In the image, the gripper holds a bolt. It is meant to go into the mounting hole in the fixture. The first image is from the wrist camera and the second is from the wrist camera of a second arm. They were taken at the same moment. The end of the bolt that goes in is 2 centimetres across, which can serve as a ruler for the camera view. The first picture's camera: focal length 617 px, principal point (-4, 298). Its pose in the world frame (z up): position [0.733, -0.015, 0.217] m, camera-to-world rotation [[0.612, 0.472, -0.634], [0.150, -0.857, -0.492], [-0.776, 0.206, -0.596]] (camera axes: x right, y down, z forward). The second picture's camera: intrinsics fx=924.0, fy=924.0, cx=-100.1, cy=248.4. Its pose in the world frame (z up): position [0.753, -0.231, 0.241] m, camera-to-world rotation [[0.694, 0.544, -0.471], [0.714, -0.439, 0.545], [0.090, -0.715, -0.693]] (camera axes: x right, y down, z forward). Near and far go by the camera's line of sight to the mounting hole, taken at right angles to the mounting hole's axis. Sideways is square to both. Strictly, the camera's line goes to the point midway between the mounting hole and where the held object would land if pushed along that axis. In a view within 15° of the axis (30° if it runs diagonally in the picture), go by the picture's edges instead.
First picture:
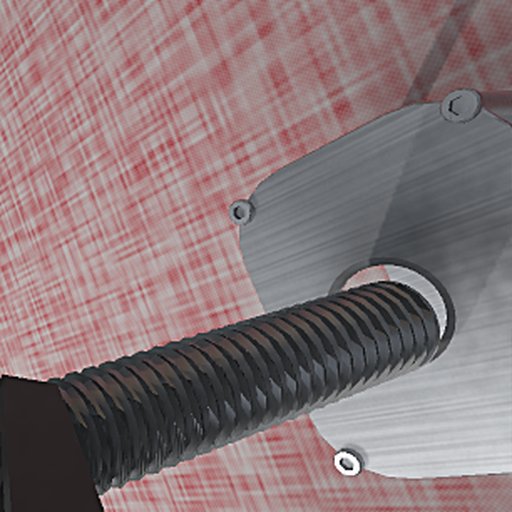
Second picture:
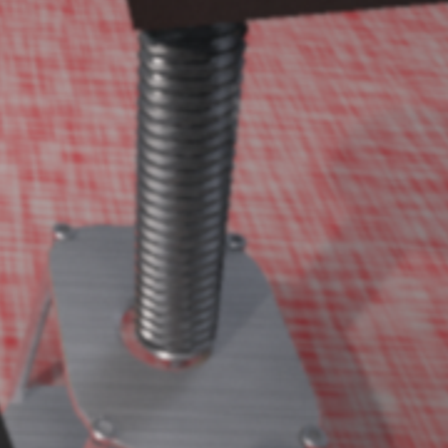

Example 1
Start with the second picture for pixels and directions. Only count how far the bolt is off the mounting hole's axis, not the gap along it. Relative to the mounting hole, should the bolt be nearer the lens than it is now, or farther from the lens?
Farther
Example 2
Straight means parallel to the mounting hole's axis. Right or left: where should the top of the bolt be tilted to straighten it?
right
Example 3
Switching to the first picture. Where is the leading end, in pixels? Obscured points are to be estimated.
(393, 325)
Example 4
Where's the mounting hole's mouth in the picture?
(385, 314)
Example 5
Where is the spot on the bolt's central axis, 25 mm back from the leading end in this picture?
(308, 354)
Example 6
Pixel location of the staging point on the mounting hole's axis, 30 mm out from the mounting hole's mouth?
(320, 351)
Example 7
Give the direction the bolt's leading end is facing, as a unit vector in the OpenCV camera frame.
[0.90, -0.21, 0.38]
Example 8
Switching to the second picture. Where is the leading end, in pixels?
(174, 332)
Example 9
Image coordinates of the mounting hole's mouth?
(163, 331)
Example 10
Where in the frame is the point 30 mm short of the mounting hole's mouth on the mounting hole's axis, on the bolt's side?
(202, 243)
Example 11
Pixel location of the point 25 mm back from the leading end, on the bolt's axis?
(179, 255)
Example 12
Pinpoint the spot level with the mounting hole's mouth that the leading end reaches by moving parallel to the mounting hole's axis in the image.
(171, 338)
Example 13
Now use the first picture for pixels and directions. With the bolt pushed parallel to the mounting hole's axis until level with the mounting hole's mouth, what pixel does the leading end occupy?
(397, 322)
